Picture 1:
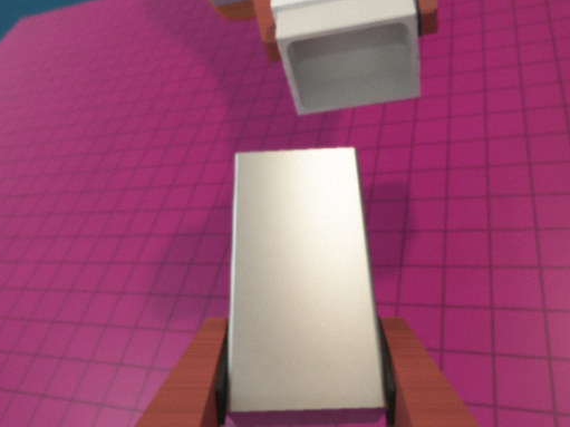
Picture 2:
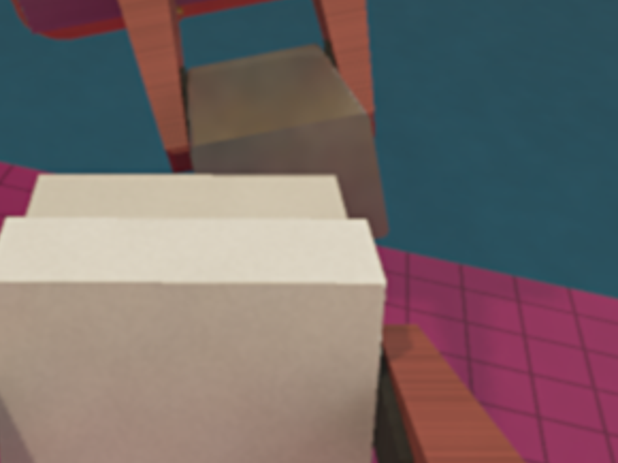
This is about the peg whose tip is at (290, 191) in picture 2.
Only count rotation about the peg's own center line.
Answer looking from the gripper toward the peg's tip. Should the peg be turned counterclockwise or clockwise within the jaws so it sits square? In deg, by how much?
0 degrees
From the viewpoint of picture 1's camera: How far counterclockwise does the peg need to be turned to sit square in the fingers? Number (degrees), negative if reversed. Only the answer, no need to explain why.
0
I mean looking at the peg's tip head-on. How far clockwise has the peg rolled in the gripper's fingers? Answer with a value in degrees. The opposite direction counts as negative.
0
